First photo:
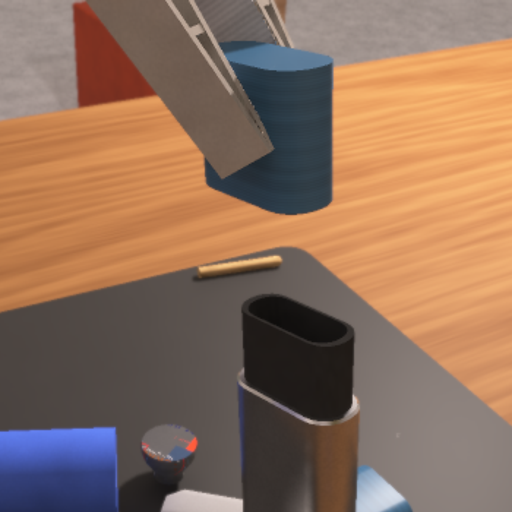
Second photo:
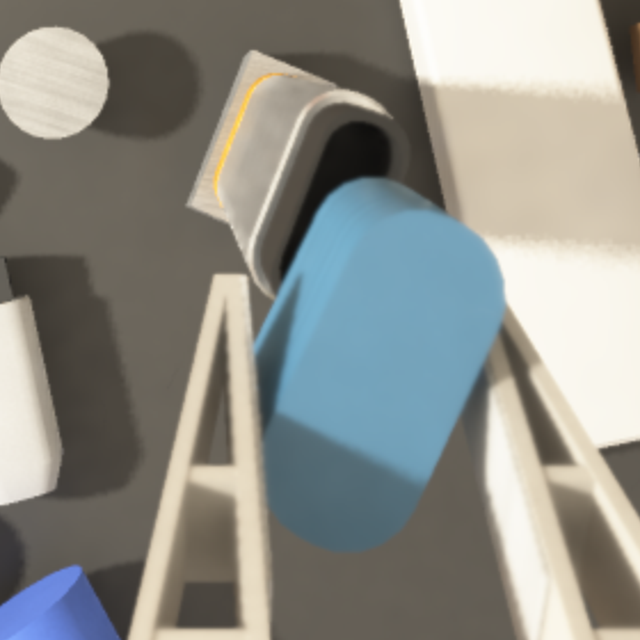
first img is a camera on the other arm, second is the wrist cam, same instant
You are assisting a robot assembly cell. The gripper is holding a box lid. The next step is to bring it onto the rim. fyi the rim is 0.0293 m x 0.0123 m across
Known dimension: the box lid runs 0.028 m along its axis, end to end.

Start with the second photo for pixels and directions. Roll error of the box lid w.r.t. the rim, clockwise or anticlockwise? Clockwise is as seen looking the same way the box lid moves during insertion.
clockwise
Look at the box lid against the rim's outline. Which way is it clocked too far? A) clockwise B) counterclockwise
A
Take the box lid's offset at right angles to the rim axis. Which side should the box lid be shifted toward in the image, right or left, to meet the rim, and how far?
Right, 3.6 mm
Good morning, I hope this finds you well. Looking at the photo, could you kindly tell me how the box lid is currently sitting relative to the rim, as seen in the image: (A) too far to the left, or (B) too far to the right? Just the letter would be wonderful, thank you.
A
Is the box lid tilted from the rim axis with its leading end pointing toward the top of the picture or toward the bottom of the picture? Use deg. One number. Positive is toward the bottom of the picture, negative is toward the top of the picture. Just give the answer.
-1
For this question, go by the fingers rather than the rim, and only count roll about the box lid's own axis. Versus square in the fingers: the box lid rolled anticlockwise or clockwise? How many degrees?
clockwise, 27 deg
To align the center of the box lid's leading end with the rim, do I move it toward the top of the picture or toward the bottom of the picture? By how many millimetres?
up, 8.0 mm
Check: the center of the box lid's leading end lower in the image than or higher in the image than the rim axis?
lower
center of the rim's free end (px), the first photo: (296, 318)
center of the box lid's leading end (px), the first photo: (267, 190)
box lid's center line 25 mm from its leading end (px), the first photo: (263, 70)
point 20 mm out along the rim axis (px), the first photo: (296, 235)
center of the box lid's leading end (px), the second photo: (343, 316)
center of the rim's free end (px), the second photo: (341, 214)
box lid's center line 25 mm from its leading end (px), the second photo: (377, 371)
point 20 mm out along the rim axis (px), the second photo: (363, 235)
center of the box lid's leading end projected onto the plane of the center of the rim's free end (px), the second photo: (315, 275)
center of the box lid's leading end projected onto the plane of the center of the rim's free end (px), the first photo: (269, 305)
